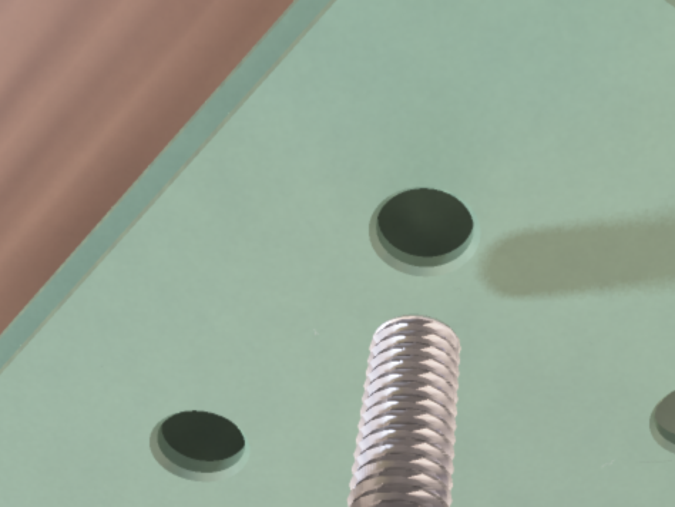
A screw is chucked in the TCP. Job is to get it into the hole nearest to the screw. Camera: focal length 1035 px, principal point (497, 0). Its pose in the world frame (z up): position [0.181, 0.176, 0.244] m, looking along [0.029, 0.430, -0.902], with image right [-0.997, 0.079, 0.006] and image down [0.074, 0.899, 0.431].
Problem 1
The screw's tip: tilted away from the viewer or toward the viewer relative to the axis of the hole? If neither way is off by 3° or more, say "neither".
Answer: Toward

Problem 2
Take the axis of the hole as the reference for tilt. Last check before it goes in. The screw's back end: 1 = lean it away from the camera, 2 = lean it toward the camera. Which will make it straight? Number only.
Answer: 2

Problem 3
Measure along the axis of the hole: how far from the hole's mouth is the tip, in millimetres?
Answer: 7.7 mm

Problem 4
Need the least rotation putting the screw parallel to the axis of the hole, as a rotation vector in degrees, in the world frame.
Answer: [7, -2, 0]

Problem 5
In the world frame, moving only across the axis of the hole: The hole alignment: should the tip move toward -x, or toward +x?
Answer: -x

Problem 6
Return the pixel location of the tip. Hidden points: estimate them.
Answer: (416, 341)

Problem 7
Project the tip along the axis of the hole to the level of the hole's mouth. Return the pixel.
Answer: (421, 282)

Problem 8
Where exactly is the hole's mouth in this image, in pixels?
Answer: (424, 232)

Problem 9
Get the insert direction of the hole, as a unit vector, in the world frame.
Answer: [0.00, 0.00, -1.00]

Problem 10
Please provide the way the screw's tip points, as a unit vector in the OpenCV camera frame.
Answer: [0.02, -0.54, 0.84]

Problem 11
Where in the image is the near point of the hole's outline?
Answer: (428, 192)

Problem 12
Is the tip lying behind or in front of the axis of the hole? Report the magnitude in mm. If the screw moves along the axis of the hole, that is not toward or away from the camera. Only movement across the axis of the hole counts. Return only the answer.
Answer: 5.9 mm behind

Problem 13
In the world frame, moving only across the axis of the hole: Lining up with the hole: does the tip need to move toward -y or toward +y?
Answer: -y

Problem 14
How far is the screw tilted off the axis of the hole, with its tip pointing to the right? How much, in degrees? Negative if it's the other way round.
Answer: 1
